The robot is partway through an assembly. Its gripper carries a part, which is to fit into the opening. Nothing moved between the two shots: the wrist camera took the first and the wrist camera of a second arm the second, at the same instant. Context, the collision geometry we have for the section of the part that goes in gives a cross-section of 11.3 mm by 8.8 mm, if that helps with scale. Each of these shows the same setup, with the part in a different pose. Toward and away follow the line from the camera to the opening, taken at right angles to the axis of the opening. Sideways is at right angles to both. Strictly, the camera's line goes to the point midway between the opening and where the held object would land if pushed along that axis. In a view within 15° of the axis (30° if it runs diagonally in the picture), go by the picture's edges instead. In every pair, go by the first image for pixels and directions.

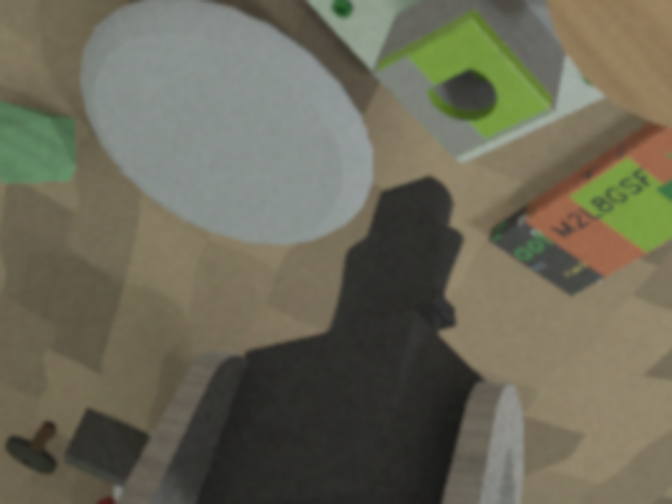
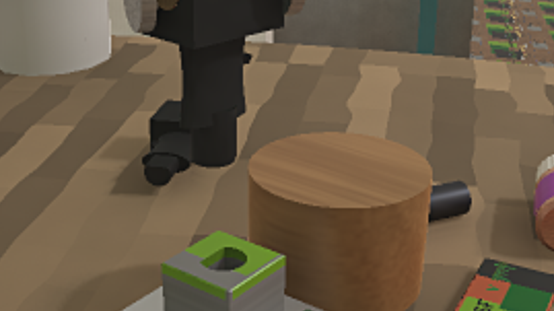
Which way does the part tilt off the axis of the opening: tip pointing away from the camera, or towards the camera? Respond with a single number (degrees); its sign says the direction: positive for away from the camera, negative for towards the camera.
+1
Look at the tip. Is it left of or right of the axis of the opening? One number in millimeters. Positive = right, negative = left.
-2.1
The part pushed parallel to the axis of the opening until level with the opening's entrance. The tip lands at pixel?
[452, 81]

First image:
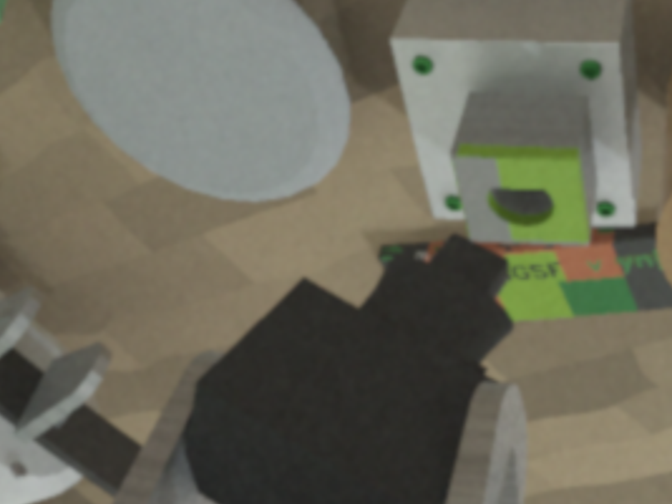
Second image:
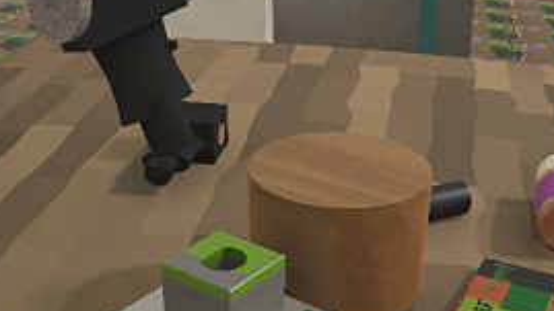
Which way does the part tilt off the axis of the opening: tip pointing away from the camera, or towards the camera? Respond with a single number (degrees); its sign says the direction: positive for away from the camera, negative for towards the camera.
+16
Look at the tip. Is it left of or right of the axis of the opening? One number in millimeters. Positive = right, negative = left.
-5.0
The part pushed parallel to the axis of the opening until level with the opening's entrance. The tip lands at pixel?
[505, 141]

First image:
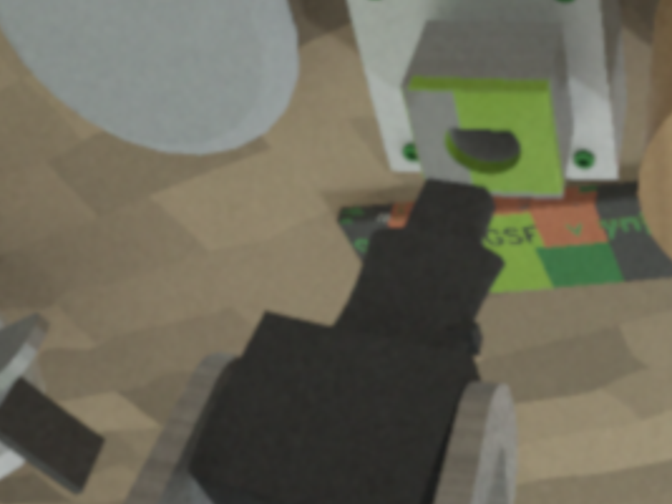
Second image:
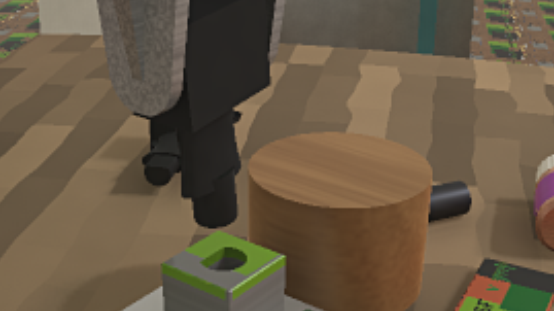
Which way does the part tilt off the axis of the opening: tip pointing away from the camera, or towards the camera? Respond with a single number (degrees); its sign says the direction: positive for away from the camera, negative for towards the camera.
-3
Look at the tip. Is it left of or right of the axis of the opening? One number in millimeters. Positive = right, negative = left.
-1.3
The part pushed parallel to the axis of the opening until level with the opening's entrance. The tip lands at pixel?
[475, 139]

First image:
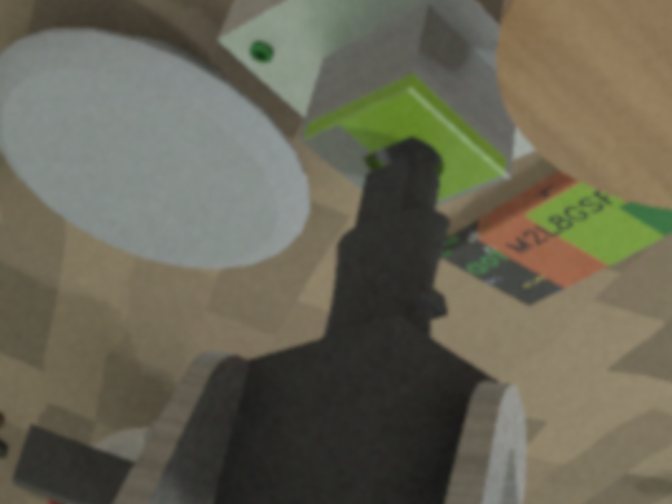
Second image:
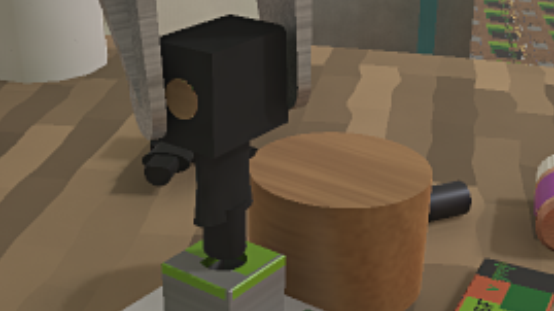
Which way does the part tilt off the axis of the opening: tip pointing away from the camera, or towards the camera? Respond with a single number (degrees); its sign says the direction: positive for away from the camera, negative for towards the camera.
0
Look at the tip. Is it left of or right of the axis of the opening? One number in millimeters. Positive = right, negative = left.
+0.4
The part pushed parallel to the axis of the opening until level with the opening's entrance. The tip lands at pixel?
[405, 161]
